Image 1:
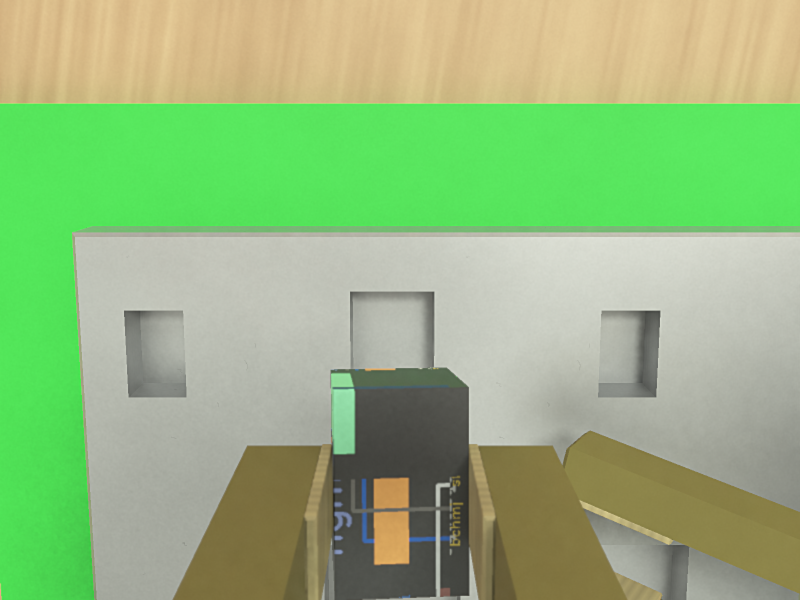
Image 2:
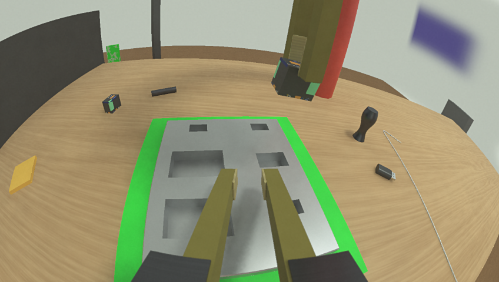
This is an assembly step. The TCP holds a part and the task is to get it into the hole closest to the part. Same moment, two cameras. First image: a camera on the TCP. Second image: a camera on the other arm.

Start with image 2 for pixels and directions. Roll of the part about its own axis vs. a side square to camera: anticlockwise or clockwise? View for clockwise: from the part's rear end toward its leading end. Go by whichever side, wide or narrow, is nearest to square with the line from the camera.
anticlockwise

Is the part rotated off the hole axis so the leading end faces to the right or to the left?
left

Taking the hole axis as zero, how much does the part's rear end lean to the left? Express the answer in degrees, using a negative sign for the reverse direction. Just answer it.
-8.8

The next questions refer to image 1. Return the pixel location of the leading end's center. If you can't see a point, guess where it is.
x=389, y=458

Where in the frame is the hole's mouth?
x=392, y=354

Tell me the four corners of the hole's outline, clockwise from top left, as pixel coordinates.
x=349, y=291, x=434, y=291, x=433, y=416, x=350, y=416

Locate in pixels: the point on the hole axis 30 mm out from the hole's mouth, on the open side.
x=391, y=388

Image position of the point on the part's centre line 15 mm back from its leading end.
x=397, y=480

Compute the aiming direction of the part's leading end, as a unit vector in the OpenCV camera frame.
[-0.09, -0.05, 1.00]

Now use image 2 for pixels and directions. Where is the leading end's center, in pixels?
x=291, y=92

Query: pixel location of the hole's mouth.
x=272, y=159

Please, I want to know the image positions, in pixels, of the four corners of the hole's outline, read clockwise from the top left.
x=255, y=153, x=283, y=152, x=289, y=165, x=259, y=167

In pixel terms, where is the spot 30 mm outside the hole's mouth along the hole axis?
x=278, y=136

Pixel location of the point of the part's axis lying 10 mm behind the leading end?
x=295, y=80

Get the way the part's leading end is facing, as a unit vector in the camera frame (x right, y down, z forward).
[-0.26, 0.71, 0.66]

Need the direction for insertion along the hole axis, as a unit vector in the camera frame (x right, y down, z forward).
[-0.12, 0.77, 0.63]

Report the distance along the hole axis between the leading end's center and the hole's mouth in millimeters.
73.7 mm

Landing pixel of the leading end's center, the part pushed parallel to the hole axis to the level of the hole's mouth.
x=272, y=159

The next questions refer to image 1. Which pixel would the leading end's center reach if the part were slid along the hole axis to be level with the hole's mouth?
x=392, y=352

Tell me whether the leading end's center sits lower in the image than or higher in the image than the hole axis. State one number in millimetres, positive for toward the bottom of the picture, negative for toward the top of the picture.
-0.5
